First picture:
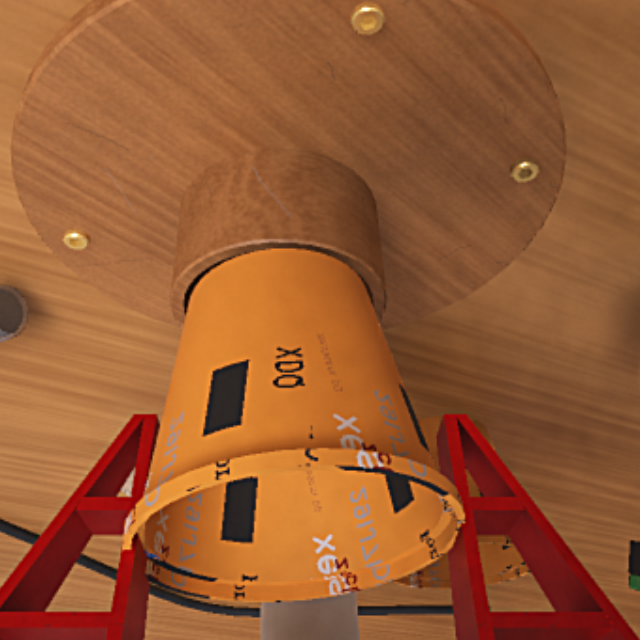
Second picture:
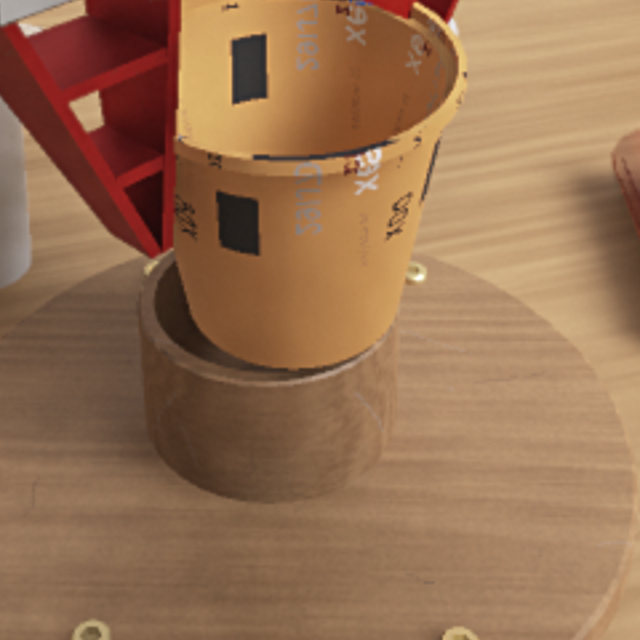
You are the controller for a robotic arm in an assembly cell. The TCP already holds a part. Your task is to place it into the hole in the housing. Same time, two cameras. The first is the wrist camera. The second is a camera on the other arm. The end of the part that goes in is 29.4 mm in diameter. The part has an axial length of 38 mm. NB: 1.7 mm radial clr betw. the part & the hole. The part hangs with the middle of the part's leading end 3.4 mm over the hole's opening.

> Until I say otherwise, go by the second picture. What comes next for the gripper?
Tilt the part's tail end 5 degrees away from the camera, pivoting on its leading end. Move the part 3.6 mm left and 3.7 mm away from the camera. Then slide it straight in.
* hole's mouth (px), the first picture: (278, 308)
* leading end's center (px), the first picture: (278, 307)
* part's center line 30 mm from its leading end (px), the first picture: (291, 484)
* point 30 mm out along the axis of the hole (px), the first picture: (278, 480)
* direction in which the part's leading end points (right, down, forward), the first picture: [-0.08, -0.71, 0.70]
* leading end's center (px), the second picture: (293, 290)
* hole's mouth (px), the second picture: (267, 294)
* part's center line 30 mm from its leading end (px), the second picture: (290, 110)
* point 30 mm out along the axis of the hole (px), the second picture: (262, 109)
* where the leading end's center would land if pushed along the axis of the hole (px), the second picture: (293, 310)
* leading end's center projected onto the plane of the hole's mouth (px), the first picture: (278, 290)
